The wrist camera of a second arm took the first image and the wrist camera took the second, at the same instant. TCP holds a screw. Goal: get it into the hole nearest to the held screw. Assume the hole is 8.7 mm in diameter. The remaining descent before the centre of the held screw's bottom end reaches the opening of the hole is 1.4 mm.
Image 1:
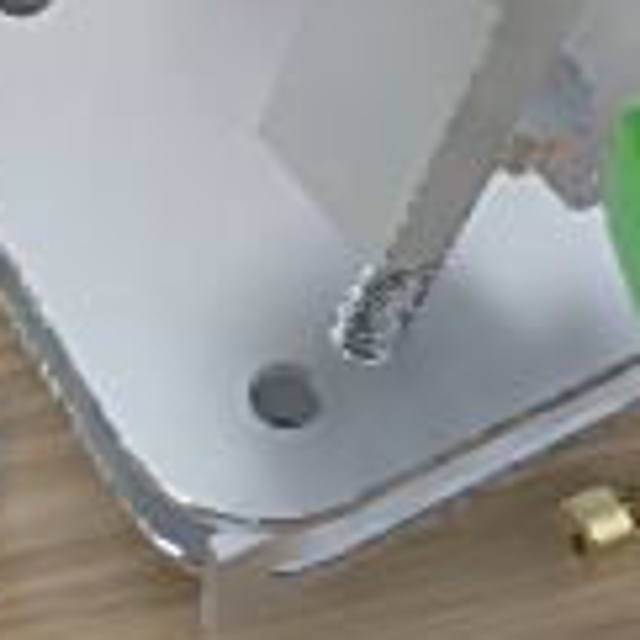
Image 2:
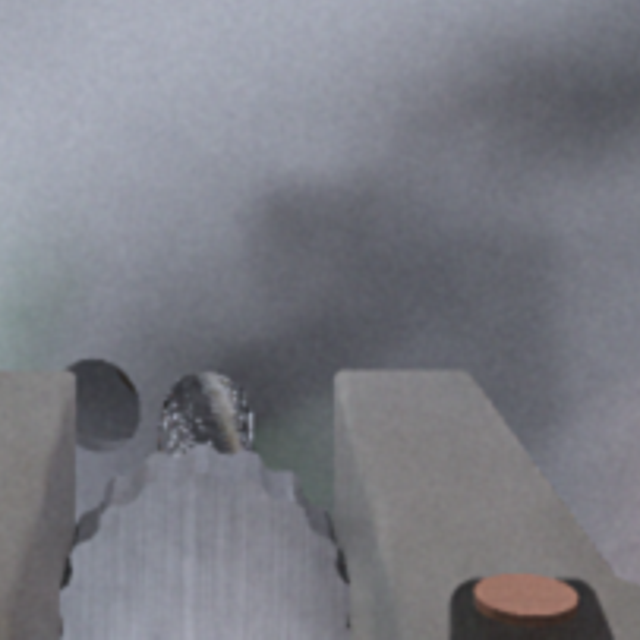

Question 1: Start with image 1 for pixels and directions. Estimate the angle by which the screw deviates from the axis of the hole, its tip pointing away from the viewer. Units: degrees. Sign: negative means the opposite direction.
-15
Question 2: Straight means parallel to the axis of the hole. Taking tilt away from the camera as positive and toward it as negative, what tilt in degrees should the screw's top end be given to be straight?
-15°
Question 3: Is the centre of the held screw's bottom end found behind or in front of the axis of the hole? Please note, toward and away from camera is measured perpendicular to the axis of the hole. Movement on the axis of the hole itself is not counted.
Behind
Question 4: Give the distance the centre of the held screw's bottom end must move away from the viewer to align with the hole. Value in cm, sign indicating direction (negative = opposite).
-0.8
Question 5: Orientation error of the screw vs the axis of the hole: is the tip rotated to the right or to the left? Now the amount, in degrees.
Left, 13°
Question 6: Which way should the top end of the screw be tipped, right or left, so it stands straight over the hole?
It should be tipped left.
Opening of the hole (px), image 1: (285, 395)
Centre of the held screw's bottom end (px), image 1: (361, 339)
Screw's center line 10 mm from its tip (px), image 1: (392, 282)
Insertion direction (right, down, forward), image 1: [-0.01, 0.57, 0.82]
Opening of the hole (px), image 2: (96, 405)
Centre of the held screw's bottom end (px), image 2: (205, 414)
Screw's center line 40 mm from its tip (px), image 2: (205, 602)
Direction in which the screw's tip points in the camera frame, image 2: [0.00, 0.00, 1.00]
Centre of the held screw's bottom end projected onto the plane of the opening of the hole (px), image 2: (210, 408)
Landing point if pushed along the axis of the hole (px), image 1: (360, 345)
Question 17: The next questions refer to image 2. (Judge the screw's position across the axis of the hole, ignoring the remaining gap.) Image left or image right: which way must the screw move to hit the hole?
Image left
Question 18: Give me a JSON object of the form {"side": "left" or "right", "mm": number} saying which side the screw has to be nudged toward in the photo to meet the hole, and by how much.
{"side": "left", "mm": 11}
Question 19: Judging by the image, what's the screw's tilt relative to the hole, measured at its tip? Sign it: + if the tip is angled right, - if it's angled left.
-20°
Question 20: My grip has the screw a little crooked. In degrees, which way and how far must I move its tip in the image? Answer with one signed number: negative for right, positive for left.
-20°
